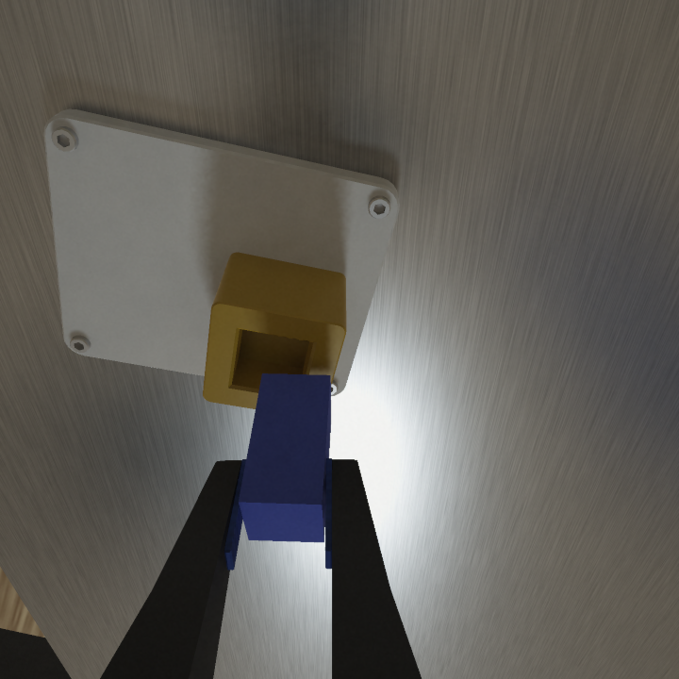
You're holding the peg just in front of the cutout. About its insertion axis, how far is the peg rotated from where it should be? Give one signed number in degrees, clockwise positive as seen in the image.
-13°
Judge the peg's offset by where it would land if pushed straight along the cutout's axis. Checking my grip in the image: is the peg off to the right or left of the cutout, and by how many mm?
Right, 7.8 mm
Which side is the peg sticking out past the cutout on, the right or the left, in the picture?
right
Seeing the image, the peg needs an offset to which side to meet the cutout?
The left
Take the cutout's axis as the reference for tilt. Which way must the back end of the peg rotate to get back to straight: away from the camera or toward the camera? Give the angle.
Toward the camera, 8°
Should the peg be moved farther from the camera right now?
No
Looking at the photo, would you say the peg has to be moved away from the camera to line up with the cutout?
No
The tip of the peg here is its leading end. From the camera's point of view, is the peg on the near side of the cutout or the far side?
The far side.
